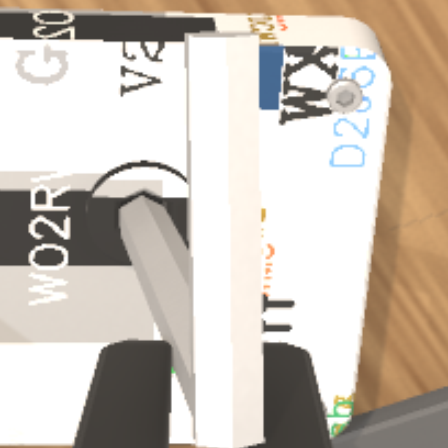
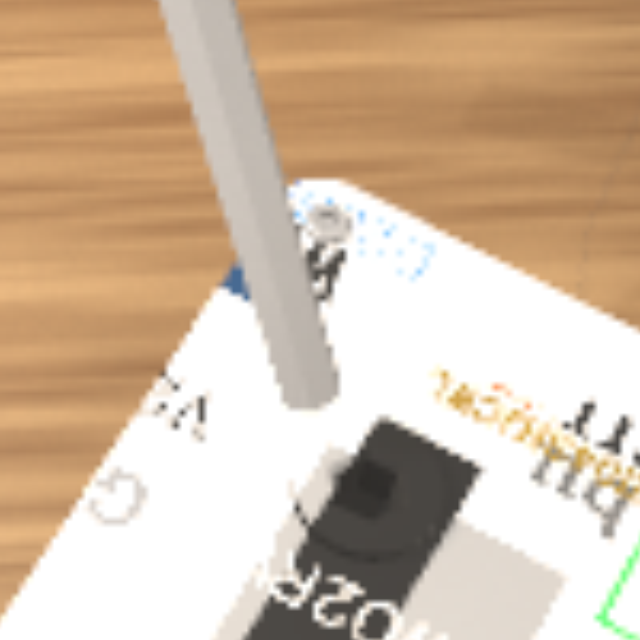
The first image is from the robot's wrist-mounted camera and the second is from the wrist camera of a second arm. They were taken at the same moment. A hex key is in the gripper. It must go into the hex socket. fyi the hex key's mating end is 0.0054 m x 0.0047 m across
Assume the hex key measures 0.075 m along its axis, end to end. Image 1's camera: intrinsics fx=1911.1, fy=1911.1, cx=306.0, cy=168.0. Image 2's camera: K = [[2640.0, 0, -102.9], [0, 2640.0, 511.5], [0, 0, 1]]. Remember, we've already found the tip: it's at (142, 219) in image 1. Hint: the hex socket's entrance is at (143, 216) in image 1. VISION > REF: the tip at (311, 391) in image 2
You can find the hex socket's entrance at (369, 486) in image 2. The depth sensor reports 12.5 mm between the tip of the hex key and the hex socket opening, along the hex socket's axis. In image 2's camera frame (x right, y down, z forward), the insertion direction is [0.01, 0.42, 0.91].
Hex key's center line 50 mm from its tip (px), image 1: (192, 326)
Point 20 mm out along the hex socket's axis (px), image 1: (153, 313)
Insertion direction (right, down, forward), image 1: [-0.13, -0.49, 0.87]
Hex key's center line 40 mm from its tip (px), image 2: (210, 46)
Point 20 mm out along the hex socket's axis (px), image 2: (407, 377)
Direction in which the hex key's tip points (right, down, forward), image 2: [0.30, 0.58, 0.76]
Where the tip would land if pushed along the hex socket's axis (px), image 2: (292, 458)
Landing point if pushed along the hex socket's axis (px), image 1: (136, 163)
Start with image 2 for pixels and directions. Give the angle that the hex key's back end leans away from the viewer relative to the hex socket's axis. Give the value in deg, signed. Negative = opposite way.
5.6
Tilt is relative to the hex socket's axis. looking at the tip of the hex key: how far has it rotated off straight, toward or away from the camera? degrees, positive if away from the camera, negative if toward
-5.6°
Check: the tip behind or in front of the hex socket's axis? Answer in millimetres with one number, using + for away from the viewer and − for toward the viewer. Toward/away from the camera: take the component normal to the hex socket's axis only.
0.4
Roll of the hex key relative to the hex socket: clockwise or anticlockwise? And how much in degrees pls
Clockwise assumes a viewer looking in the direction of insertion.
Anticlockwise, 2.5°
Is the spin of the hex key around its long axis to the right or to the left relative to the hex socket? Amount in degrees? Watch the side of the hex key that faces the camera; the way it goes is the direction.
Right, 2.5°
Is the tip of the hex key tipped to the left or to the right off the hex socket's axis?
Right
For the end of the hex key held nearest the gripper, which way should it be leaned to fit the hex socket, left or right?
right
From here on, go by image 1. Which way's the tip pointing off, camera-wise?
Away from the camera.
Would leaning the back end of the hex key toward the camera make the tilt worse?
Yes
